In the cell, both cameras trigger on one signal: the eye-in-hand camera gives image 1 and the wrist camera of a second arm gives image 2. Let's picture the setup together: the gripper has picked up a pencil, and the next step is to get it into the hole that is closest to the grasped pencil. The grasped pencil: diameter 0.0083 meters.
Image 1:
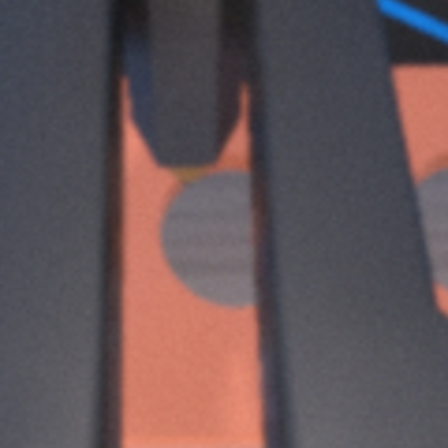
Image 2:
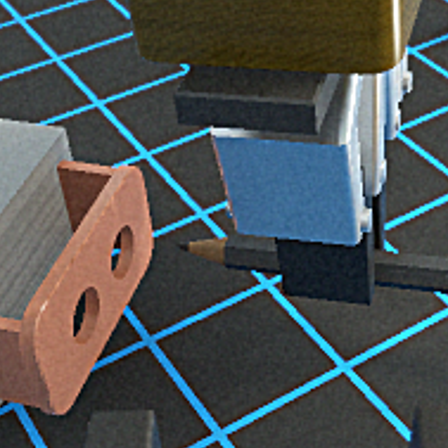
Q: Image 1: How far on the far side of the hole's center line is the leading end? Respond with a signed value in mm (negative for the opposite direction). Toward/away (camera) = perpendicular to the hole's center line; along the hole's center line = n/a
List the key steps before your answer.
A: Image 1: leading end at (187,182), hole at (234,228)
Image 2: leading end at (177,245), hole at (123,252)
Let g be the gap along the axis, d the offset away from image 1's camera, and s the offset to the right in image 1
s ≈ -4.2 mm
In image 1 it looks 3.1 mm out along the axis: 0.37 g + 0.93 d + 0.04 s = 3.1
In image 2 it looks 12.3 mm out along the axis: 0.93 g + 0.25 d - 0.28 s = 12.3
Solving: g = 12.3 mm, d = -1.4 mm
Answer: -1.4

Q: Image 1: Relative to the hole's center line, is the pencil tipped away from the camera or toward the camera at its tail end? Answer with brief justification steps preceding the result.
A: If it were straight, the pencil would be seen about 23° from end-on
It's seen about 20° from end-on
Its tail end leans 23 - 20 = 3° toward the camera, so its leading end points away from the camera
Answer: Toward

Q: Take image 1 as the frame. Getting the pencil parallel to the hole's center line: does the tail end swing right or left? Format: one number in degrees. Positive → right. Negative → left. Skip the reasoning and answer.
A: 1
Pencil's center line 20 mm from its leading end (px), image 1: (185,79)
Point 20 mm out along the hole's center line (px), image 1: (242,126)
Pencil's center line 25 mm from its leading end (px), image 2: (277,257)
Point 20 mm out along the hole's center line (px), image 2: (201,266)
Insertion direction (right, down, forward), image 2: [-0.97, -0.16, 0.21]
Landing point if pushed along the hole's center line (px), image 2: (129,238)
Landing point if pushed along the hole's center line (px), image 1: (186,241)

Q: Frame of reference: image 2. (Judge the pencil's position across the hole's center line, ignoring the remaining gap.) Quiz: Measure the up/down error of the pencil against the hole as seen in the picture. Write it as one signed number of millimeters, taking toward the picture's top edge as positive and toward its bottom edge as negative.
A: +3.8 mm
